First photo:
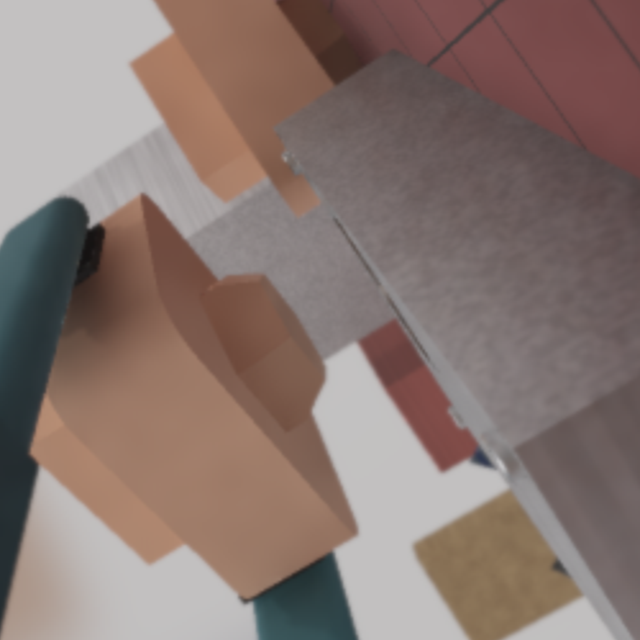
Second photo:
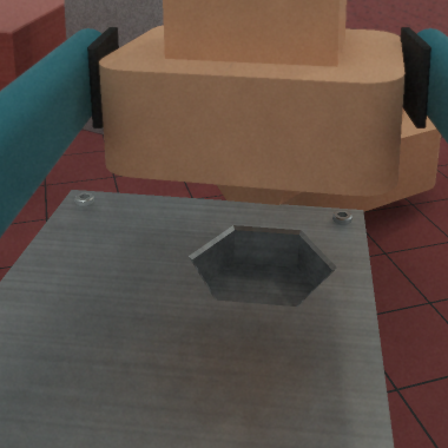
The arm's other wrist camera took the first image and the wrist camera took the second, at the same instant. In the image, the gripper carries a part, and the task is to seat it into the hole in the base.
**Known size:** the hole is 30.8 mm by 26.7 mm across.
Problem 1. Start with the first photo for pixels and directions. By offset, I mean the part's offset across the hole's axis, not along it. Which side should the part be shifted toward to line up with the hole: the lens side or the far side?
the lens side
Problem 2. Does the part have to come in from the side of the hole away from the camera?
Yes
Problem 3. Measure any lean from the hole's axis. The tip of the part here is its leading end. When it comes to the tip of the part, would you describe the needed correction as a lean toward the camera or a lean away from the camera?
Away
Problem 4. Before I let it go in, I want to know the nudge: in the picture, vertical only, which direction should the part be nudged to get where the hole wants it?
Down
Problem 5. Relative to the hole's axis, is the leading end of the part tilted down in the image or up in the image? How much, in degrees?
1° up
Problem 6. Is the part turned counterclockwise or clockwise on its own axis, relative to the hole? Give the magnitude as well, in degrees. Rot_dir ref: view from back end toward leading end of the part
5° clockwise
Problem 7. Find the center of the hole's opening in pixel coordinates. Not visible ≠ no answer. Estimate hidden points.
[381, 289]
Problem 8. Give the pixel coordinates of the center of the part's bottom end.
[293, 324]
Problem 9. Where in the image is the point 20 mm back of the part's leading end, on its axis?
[197, 386]
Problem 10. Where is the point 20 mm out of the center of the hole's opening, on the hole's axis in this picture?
[275, 355]
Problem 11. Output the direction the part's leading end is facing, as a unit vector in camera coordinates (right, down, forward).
[0.81, -0.56, -0.17]
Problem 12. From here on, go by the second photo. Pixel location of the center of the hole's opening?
[262, 261]
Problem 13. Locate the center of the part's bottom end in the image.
[260, 183]
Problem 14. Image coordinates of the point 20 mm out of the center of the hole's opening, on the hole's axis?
[264, 178]
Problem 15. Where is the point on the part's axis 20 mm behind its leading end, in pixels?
[261, 97]
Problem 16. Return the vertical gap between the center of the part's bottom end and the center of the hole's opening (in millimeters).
15
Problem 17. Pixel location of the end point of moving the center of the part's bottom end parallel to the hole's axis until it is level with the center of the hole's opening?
[259, 244]
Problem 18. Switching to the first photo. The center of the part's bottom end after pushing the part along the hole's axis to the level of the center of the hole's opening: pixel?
[372, 276]
